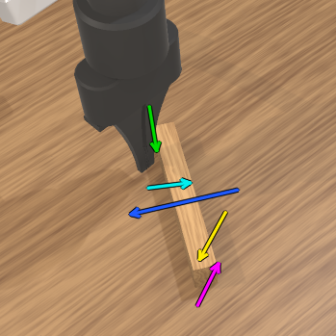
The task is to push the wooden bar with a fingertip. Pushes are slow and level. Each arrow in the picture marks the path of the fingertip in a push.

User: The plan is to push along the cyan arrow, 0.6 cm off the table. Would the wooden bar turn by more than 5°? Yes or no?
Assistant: Yes

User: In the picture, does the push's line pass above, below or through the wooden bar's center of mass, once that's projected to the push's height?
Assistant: Above it

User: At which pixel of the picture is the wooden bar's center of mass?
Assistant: (183, 201)

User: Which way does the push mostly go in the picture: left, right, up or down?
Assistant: right
